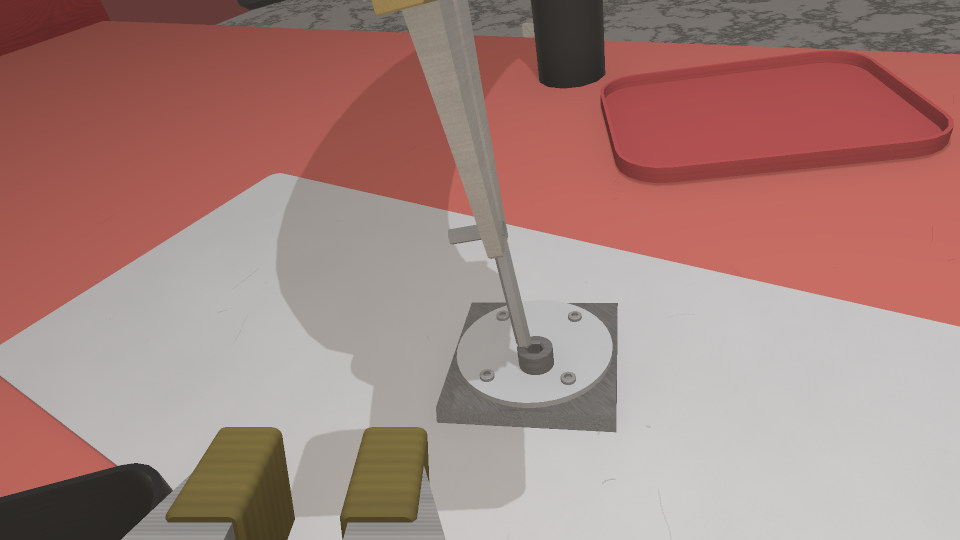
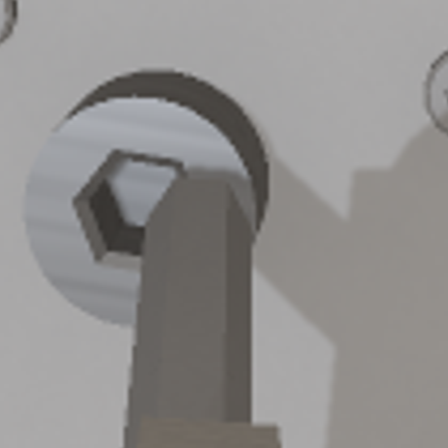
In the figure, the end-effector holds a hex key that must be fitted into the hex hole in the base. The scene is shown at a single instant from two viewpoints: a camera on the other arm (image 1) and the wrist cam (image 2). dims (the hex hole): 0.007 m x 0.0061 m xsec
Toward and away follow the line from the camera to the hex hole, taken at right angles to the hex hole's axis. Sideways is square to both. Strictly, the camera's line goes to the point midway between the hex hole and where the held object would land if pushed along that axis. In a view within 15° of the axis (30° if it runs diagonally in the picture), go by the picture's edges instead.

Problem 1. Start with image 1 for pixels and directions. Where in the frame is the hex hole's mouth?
[534, 347]
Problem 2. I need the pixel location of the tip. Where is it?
[524, 343]
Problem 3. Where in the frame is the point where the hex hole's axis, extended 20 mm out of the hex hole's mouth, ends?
[530, 309]
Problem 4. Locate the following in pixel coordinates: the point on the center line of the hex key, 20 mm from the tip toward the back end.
[514, 302]
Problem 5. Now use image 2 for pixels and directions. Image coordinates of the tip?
[198, 219]
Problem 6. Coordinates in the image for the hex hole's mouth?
[139, 212]
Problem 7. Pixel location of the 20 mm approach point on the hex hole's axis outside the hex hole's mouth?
[84, 304]
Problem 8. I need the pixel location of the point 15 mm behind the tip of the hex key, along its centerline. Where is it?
[193, 320]
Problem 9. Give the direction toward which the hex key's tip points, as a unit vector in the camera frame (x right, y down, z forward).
[0.00, -0.20, 0.98]
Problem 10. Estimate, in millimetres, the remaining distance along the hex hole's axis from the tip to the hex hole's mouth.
2.8 mm
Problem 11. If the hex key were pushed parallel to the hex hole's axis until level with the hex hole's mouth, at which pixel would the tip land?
[204, 207]
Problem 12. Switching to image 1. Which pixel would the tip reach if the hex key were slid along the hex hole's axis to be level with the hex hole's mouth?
[524, 348]
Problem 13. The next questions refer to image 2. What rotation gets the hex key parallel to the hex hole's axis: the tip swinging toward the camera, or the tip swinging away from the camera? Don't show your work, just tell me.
away
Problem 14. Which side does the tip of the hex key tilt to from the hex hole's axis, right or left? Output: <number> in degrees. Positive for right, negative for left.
-8.9
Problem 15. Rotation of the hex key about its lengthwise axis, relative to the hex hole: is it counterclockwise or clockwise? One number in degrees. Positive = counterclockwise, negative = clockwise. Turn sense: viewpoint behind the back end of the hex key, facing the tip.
+3.9
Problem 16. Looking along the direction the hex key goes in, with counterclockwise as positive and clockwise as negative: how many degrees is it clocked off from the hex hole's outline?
3.9°
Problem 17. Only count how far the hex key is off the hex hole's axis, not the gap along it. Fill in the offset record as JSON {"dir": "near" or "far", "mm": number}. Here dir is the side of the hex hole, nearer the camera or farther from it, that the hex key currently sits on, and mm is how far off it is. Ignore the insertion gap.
{"dir": "near", "mm": 2.4}
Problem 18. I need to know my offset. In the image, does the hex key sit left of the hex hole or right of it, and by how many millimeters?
Right of it, 3.5 mm
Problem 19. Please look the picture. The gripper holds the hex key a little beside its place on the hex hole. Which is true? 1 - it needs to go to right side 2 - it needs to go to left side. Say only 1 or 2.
2
